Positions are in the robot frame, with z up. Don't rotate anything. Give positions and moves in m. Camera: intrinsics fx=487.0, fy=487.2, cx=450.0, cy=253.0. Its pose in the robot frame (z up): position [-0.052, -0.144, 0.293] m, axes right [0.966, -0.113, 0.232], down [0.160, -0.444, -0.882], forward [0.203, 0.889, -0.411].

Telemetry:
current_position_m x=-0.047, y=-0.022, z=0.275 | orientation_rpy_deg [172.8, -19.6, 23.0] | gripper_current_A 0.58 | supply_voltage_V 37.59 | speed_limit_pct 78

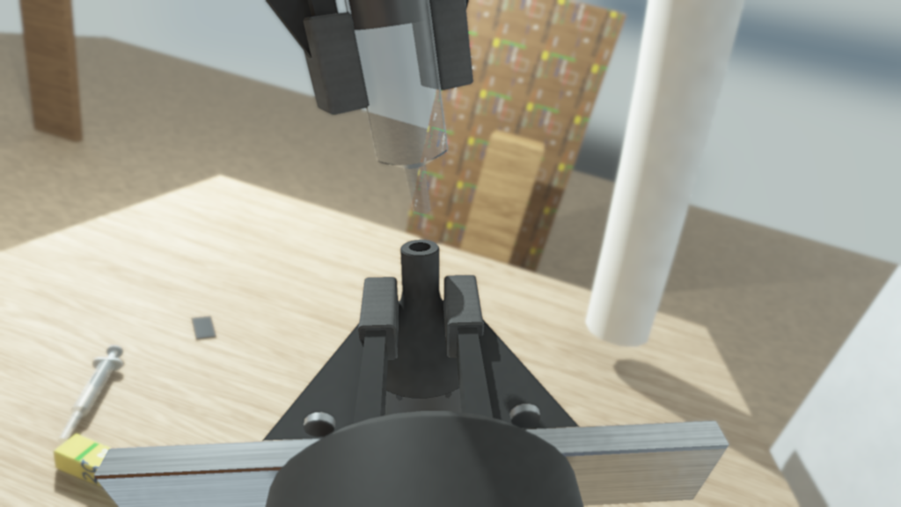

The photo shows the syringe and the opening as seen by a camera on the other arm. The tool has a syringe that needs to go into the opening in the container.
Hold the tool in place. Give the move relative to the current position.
x=0.000, y=0.000, z=0.000
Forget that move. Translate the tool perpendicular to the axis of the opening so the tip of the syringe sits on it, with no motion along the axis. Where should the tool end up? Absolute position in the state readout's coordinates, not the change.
x=-0.048, y=-0.020, z=0.275
